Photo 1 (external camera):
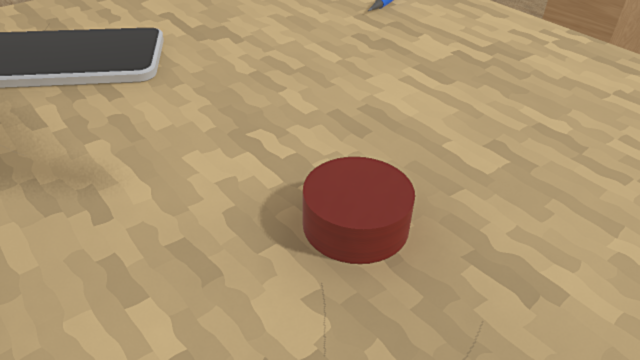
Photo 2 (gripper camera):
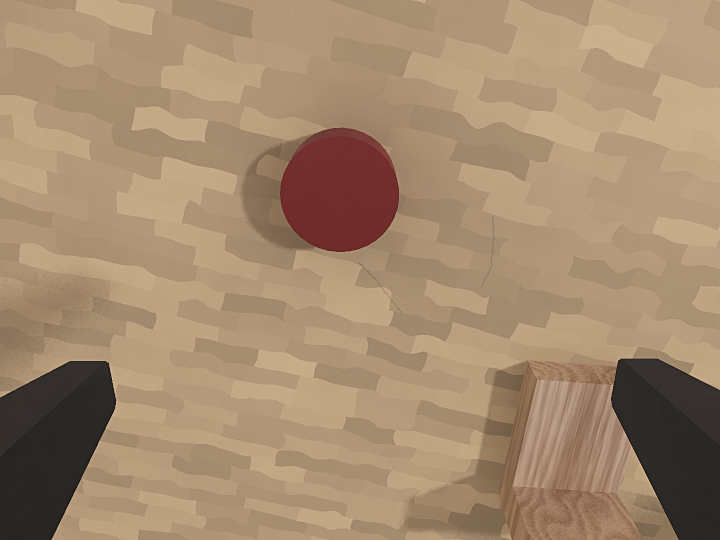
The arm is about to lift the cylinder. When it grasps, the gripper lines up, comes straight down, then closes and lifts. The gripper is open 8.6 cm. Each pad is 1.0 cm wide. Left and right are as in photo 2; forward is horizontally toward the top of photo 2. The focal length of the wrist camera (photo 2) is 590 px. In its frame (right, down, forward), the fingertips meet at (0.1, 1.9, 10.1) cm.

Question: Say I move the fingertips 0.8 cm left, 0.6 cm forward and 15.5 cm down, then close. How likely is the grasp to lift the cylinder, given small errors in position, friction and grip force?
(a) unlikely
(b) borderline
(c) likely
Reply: b

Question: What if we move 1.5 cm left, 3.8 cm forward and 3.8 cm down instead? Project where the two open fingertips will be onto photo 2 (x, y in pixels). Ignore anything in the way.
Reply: (80, 122) and (498, 119)

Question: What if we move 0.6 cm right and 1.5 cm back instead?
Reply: (161, 453) and (635, 451)

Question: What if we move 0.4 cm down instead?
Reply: (120, 370) and (606, 368)

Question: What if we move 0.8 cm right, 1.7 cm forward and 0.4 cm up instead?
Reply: (136, 305) and (696, 302)

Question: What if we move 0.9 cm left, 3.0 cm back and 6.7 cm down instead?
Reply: (184, 342) and (475, 340)

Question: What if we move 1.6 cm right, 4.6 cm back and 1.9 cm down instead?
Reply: (245, 507) and (618, 505)

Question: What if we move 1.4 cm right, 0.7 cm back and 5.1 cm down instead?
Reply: (250, 293) and (587, 292)
